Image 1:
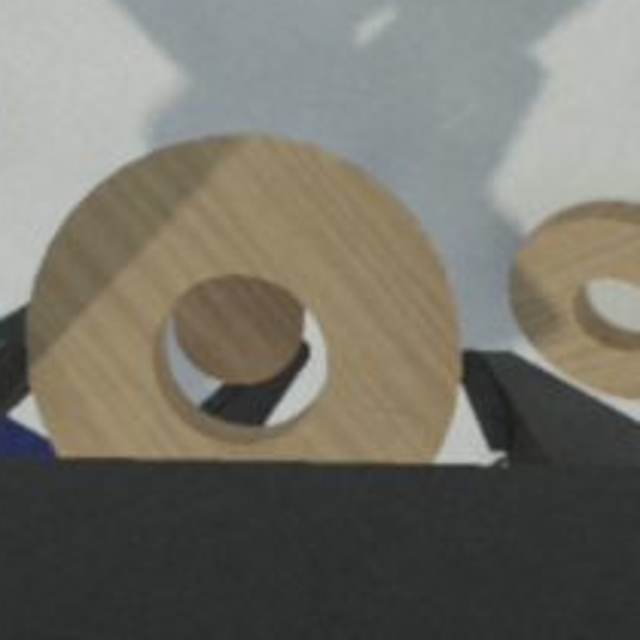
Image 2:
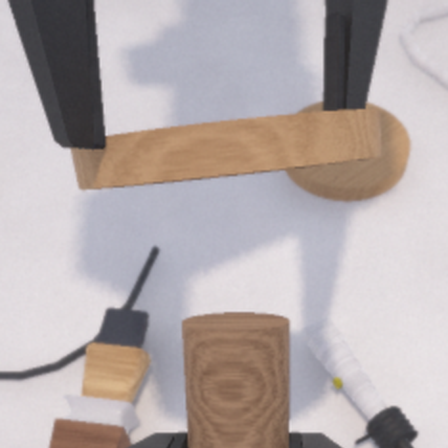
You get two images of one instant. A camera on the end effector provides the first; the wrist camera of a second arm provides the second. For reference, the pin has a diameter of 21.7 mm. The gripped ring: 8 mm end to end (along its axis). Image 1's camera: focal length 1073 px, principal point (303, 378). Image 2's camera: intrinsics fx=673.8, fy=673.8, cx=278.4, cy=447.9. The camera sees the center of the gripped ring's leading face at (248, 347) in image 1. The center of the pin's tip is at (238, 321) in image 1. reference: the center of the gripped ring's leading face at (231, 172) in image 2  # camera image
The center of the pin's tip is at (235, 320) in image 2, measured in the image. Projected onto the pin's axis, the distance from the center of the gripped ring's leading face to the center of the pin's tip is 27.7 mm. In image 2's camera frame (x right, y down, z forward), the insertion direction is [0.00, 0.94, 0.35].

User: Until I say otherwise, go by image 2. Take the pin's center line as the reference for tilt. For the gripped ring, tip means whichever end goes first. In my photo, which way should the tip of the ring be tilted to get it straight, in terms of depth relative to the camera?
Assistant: Toward the camera
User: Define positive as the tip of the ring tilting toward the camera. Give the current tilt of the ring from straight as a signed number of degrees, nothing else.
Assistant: -2.8
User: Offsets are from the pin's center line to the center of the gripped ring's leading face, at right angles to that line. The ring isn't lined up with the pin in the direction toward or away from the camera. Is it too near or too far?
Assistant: Too far
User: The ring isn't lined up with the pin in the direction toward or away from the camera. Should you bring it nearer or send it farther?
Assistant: Nearer
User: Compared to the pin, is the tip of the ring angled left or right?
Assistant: Right.
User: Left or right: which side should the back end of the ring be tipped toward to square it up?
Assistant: Right
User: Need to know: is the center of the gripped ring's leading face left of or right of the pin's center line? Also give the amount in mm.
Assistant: 0 mm
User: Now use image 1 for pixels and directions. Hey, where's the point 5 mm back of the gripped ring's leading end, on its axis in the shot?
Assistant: (242, 356)
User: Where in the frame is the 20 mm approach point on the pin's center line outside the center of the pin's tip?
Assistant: (229, 356)
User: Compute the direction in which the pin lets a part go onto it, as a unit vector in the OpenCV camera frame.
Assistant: [0.01, -0.31, 0.95]
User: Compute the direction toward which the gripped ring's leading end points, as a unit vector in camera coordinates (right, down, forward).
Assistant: [0.11, -0.27, 0.96]
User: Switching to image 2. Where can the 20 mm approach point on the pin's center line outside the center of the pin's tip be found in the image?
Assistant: (233, 215)
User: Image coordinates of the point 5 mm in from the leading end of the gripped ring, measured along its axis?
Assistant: (227, 144)
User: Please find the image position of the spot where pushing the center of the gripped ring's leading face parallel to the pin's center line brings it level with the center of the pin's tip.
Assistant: (234, 316)
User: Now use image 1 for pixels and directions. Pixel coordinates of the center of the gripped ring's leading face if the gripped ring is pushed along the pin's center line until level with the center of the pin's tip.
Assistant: (258, 299)
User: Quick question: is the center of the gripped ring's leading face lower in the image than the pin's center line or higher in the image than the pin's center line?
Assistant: Higher
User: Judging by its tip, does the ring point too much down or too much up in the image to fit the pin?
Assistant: down
